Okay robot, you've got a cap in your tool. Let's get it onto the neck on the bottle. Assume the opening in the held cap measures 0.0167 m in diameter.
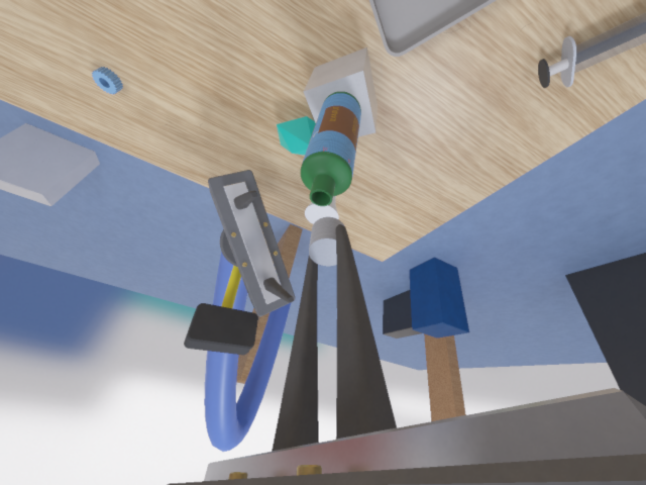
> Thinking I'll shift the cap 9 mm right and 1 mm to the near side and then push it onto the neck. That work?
Not yet. That move goes the wrong way. Tilt the cap's back end 4° left and 15° to the far side, pivoting on its leading end. Shift the cap 9 mm left and 1 mm to the near side. Then guide it straight on.

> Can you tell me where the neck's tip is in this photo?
(320, 198)

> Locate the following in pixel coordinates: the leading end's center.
(328, 230)

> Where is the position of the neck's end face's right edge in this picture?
(332, 201)

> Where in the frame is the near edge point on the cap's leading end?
(331, 216)

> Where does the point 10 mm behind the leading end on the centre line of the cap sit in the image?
(328, 241)

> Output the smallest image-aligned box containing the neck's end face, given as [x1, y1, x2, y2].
[309, 189, 332, 206]

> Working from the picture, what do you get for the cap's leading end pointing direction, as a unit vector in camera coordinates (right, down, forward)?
[0.04, -0.65, 0.76]

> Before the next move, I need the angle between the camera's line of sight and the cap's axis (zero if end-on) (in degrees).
38

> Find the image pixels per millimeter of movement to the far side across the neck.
1.1

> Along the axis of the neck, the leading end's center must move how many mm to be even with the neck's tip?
22 mm

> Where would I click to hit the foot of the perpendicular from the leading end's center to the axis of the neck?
(314, 225)

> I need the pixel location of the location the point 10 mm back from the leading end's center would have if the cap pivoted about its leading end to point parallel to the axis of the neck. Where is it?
(326, 244)

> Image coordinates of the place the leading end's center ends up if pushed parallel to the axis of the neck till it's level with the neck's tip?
(333, 203)
